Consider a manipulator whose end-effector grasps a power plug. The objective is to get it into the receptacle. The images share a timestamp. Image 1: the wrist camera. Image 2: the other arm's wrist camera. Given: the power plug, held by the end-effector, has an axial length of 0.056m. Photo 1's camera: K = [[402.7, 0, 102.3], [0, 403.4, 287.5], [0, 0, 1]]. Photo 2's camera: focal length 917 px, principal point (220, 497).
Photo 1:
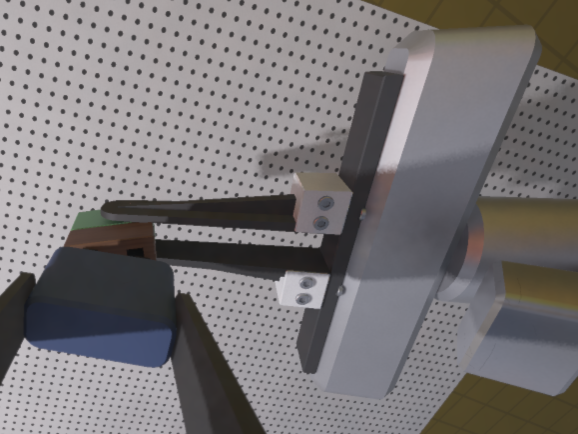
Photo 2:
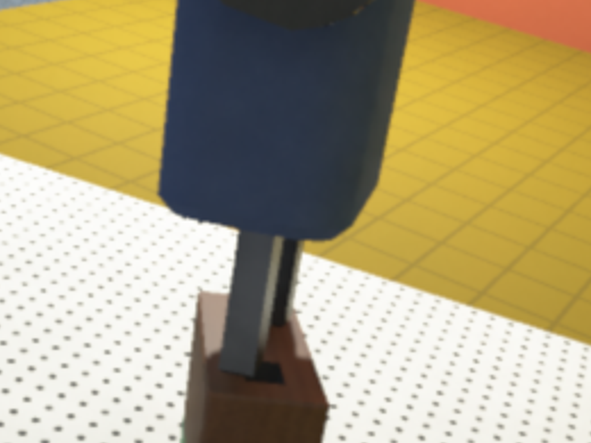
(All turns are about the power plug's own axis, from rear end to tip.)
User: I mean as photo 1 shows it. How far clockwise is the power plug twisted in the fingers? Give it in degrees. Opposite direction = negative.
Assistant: 0.0

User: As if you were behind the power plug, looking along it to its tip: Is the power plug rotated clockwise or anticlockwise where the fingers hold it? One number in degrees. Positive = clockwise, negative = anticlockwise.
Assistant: 0.0
